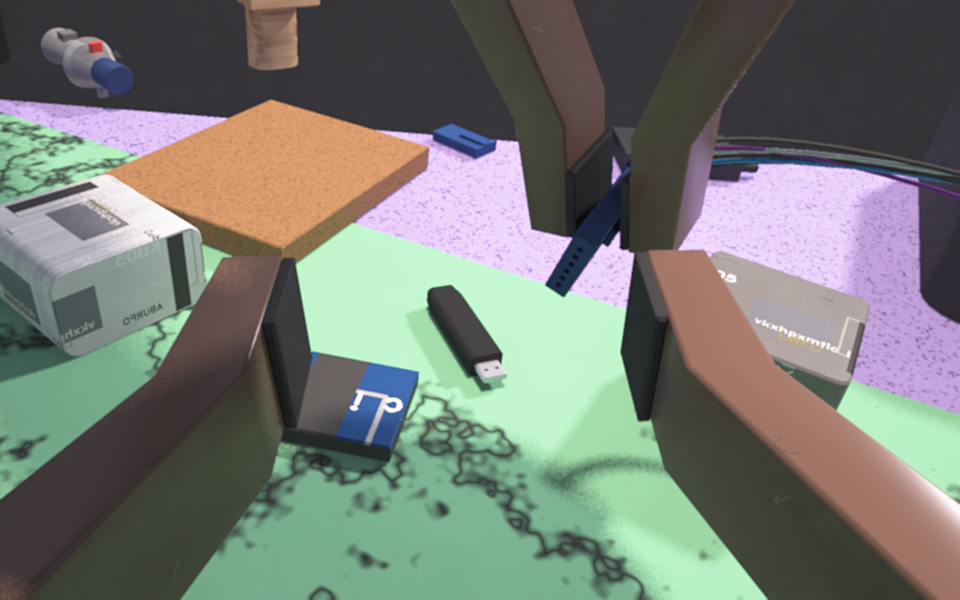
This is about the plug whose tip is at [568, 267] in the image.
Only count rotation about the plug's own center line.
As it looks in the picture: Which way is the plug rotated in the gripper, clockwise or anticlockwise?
Clockwise
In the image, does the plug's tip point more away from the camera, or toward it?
Toward
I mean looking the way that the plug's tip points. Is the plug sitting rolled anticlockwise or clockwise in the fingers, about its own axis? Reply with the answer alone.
Anticlockwise
